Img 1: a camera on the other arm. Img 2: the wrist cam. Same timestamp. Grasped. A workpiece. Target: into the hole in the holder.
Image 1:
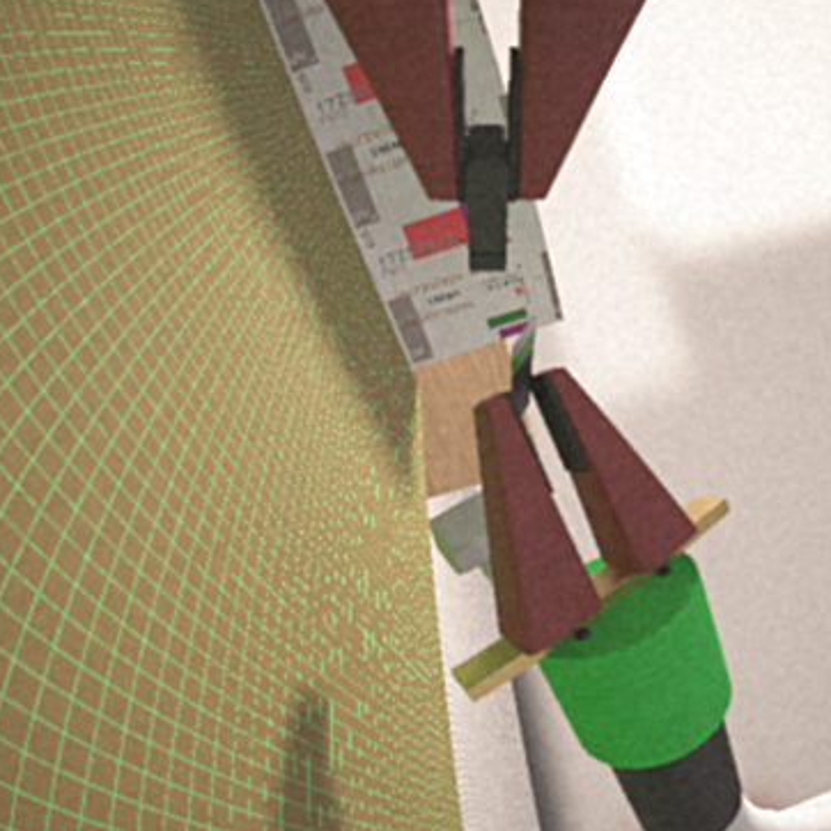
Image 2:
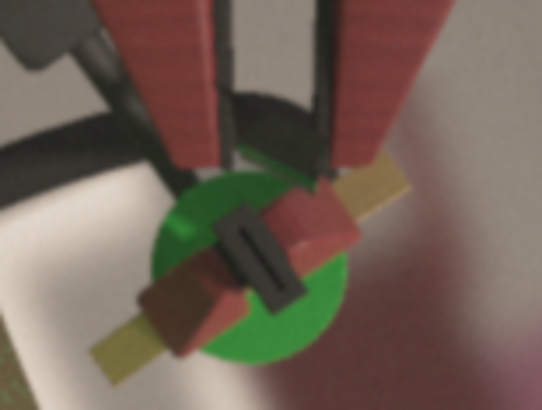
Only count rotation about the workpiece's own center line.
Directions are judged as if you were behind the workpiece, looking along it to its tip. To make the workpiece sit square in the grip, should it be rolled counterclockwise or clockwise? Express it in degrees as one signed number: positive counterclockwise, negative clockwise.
29

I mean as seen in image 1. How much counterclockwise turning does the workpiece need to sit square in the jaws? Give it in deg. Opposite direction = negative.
-29

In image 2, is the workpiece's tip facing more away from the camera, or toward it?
away
